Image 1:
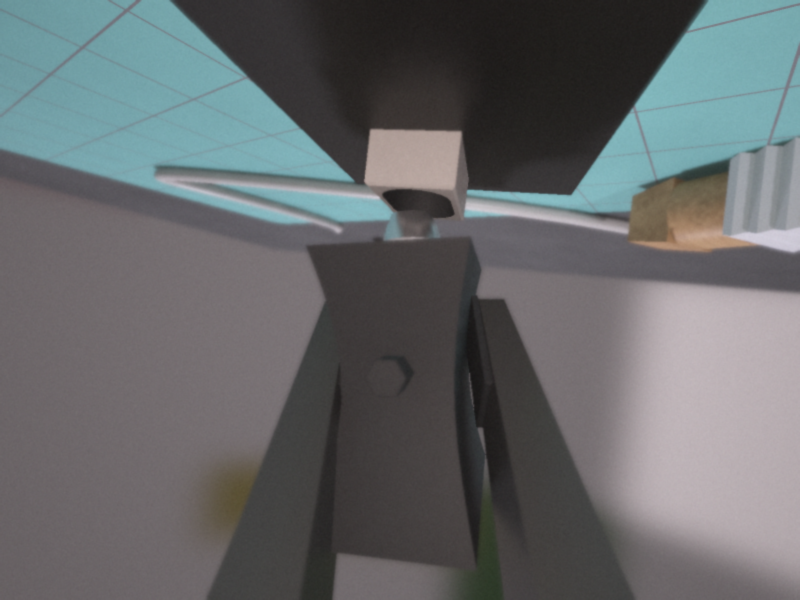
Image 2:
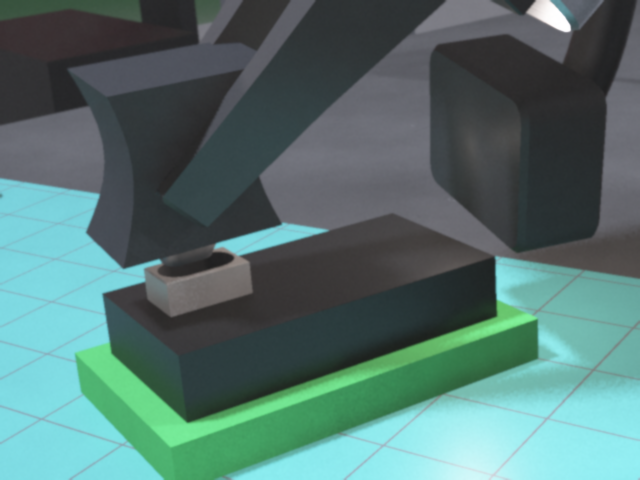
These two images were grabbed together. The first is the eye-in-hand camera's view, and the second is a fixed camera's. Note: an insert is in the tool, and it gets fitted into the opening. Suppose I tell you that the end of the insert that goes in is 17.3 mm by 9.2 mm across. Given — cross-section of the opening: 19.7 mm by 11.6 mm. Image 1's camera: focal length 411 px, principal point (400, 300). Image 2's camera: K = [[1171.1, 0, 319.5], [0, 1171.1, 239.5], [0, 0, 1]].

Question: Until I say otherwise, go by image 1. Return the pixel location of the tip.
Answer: (414, 219)

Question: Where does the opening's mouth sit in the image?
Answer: (420, 205)

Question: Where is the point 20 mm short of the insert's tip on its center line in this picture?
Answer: (415, 329)

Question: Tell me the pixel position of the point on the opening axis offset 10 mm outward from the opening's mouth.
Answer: (413, 261)

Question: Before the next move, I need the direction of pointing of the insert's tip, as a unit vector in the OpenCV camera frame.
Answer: [-0.01, -1.00, 0.03]

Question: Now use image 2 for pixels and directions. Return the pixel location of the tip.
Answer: (186, 256)

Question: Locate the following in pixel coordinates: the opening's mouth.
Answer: (196, 264)

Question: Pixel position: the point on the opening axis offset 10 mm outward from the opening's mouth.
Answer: (191, 225)

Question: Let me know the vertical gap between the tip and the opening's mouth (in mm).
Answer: 2.1

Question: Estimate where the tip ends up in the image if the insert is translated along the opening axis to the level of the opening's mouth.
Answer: (187, 264)

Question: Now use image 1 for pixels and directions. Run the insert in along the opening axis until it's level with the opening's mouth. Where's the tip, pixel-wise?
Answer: (415, 207)

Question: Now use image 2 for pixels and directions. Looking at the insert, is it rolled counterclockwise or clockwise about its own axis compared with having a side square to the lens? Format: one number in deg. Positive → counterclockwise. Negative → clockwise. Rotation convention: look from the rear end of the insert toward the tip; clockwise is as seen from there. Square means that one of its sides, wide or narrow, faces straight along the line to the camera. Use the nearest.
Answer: +25

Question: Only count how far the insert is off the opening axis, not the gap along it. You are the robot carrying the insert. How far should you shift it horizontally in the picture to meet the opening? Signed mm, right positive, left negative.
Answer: +2.1 mm

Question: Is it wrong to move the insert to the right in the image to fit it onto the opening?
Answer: No

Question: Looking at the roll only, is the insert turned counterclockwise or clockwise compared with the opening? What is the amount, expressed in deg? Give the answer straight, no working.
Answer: 1 deg counterclockwise

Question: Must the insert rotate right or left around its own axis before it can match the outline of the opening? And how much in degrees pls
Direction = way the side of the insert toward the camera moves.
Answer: 1 deg left

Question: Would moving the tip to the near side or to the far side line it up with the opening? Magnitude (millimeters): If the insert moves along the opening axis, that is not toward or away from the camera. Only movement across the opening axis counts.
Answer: 0.4 mm to the near side

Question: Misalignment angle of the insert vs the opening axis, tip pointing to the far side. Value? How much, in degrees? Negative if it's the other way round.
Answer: +7

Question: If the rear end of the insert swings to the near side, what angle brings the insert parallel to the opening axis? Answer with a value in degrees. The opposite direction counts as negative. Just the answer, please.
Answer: -7

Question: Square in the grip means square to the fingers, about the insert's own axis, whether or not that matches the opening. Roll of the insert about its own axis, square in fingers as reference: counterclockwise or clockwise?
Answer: counterclockwise

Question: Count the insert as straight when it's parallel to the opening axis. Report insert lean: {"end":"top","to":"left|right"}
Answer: {"end":"top","to":"right"}

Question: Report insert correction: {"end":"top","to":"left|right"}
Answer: {"end":"top","to":"left"}

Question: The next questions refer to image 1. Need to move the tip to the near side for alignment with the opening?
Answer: yes

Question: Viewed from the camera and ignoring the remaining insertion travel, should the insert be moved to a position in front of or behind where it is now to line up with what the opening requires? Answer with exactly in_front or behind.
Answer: in_front
